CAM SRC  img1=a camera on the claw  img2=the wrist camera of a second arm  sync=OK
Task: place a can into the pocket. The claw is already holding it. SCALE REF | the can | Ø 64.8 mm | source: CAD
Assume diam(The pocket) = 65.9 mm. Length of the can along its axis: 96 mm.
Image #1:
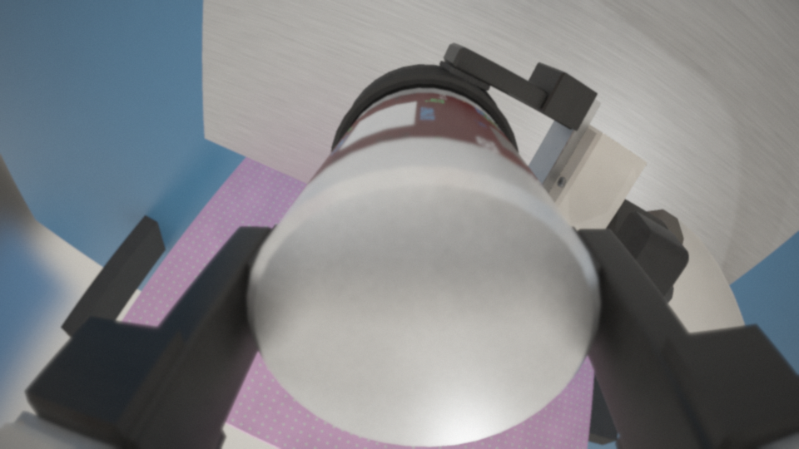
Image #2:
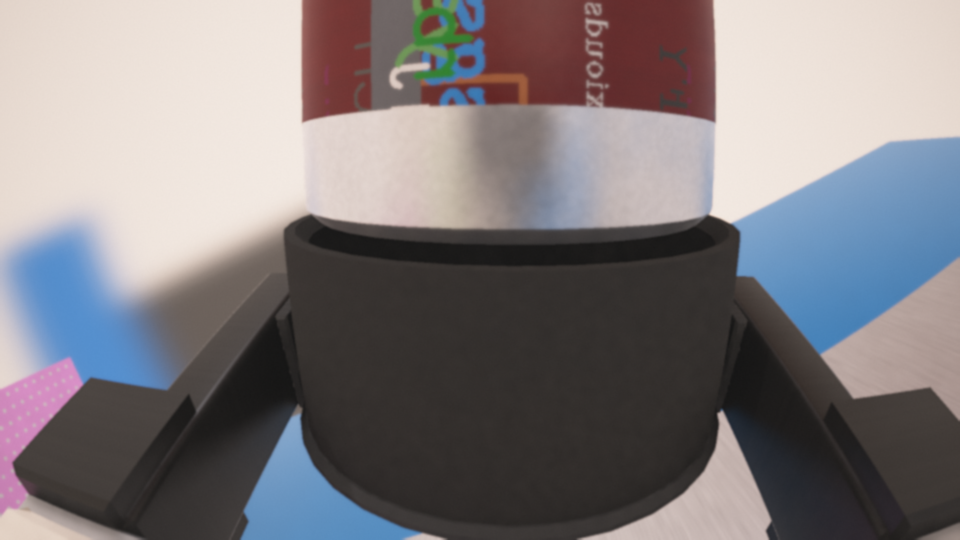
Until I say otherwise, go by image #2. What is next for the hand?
It's lined up and straight, so guide it straight in.
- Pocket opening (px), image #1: (424, 170)
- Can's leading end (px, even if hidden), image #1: (424, 173)
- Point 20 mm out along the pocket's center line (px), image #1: (424, 189)
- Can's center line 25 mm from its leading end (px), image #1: (424, 197)
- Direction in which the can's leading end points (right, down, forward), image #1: [0.06, -0.43, 0.90]
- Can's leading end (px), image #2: (509, 207)
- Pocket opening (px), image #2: (512, 214)
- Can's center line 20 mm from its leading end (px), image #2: (508, 85)
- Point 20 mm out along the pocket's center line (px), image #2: (511, 92)
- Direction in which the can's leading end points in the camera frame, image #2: [0.01, 0.97, 0.25]
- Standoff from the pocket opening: 1.2 mm
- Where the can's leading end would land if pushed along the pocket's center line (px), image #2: (509, 214)
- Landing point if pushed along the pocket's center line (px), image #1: (424, 172)
